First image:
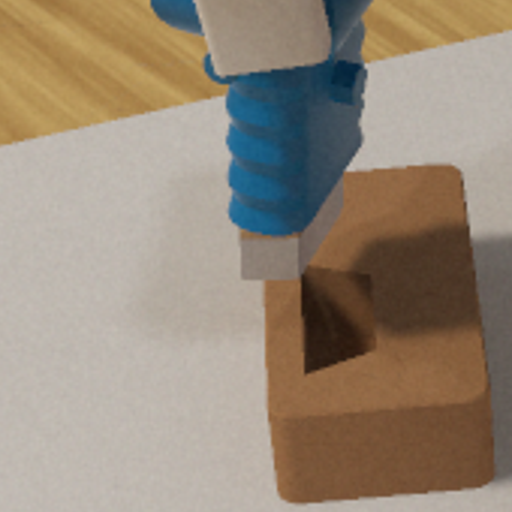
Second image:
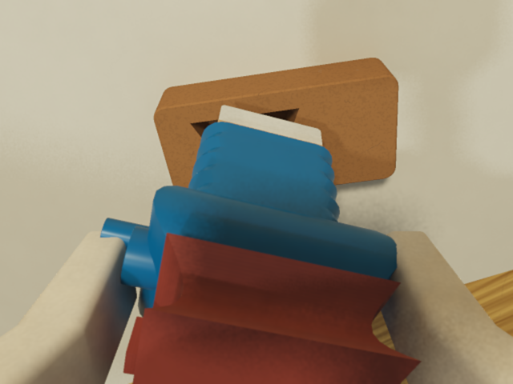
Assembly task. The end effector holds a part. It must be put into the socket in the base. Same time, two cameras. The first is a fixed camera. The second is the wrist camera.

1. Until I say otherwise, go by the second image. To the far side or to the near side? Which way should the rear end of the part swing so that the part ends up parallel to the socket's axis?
near side
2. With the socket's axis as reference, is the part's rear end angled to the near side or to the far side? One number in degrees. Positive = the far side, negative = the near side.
6
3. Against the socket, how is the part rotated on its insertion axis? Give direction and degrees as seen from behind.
Clockwise 23°
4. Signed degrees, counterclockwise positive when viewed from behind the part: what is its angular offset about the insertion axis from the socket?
-23
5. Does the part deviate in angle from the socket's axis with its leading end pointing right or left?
right
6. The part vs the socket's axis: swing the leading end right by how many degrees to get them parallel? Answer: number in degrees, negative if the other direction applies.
-4
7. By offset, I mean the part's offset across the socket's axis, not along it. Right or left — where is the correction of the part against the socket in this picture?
Left
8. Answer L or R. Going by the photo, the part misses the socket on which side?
R
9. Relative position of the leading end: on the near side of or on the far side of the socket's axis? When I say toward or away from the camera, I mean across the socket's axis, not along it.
near side
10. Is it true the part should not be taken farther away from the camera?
No
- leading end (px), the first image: (297, 240)
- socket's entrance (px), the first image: (337, 314)
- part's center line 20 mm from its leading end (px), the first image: (296, 147)
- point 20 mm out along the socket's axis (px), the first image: (328, 220)
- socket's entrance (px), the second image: (247, 133)
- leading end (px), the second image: (267, 129)
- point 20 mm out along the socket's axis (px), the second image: (247, 162)
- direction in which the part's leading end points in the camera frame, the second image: [0.05, -0.63, 0.77]
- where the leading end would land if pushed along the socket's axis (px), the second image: (266, 113)
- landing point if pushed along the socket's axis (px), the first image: (303, 295)
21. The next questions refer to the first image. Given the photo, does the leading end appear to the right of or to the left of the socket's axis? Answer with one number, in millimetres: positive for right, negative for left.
-6.0
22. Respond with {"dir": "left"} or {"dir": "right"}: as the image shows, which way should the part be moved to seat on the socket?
{"dir": "right"}
